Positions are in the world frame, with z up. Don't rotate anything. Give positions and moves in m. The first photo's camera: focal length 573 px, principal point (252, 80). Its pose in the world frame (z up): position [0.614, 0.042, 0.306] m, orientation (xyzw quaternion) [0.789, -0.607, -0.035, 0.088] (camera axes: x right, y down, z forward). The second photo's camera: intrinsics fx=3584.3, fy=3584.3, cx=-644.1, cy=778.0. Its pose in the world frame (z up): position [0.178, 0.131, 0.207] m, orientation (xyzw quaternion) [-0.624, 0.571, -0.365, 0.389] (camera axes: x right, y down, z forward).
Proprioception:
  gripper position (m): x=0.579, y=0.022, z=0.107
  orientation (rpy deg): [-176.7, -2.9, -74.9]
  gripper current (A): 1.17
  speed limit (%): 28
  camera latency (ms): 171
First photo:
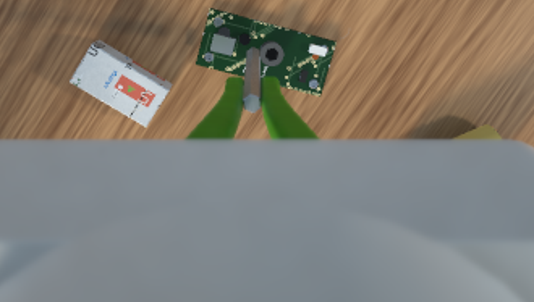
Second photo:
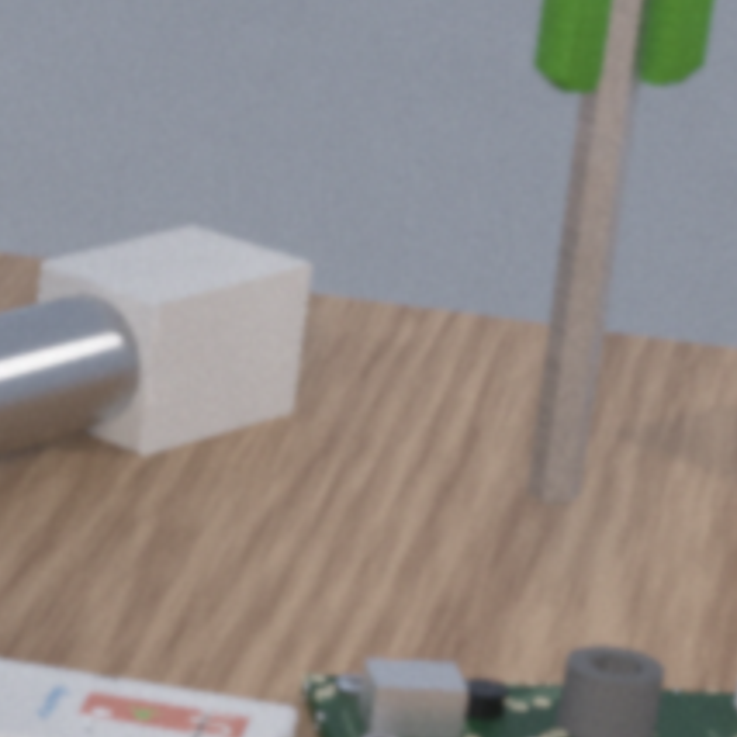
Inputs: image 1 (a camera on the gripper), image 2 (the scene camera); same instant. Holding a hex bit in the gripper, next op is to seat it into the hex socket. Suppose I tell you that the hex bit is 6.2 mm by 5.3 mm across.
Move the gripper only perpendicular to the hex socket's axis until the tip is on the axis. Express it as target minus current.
x=-0.001, y=-0.010, z=0.000
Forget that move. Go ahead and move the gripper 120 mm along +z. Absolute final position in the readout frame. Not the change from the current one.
x=0.579, y=0.022, z=0.227
